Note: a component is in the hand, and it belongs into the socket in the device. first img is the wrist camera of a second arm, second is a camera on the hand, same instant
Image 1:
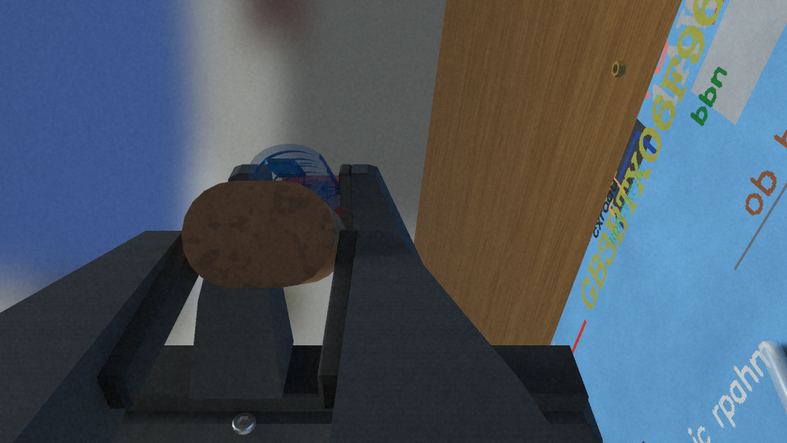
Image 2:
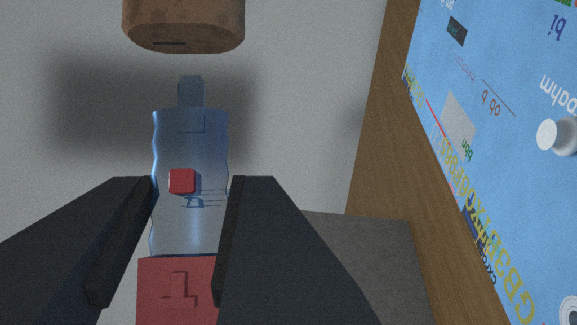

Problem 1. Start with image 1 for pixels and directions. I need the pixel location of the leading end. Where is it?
[277, 160]

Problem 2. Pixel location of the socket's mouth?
[269, 233]

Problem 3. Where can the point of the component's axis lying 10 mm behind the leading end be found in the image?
[292, 175]

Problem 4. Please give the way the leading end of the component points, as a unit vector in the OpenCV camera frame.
[-0.02, -0.14, -0.99]

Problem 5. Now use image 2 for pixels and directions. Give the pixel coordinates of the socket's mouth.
[169, 43]

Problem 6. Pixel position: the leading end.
[191, 75]

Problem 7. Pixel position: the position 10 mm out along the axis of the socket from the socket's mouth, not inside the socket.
[167, 112]

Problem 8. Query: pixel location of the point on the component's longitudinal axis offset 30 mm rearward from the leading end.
[189, 259]

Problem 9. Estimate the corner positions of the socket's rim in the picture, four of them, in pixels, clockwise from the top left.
[151, 41], [185, 41], [186, 44], [154, 44]

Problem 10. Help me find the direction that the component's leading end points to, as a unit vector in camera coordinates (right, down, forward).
[-0.03, -0.98, 0.17]

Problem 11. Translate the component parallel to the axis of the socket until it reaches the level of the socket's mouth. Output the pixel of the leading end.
[191, 70]

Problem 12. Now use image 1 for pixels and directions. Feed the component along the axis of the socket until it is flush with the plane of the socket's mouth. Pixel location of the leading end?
[276, 158]

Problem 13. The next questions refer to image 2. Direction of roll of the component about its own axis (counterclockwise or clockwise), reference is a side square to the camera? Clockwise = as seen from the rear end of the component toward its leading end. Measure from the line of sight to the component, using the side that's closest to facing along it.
counterclockwise

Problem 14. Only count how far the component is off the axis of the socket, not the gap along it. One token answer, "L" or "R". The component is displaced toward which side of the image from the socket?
R

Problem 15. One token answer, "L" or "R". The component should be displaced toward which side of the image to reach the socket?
L

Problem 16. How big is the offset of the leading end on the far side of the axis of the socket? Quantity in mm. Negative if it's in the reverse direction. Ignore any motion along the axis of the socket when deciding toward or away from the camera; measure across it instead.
+10

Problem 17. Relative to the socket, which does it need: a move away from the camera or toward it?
toward

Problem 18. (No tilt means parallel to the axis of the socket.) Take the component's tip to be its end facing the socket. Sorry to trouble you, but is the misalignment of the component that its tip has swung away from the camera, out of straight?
Yes

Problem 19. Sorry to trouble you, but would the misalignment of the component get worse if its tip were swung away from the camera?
Yes

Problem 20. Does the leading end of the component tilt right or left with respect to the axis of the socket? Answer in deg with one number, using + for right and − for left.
0
